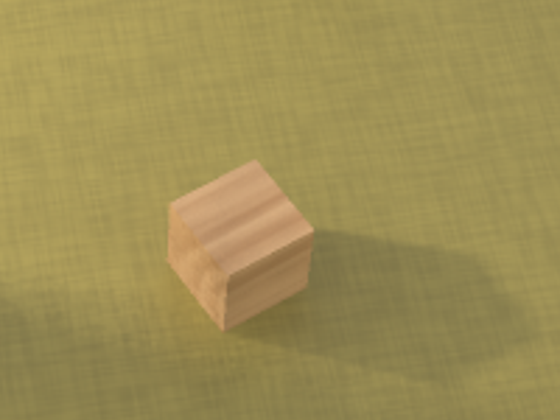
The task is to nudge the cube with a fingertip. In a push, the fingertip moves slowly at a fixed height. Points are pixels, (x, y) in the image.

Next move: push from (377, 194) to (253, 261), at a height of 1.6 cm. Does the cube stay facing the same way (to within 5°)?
No

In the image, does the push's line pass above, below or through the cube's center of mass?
Below it

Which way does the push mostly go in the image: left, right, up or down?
left
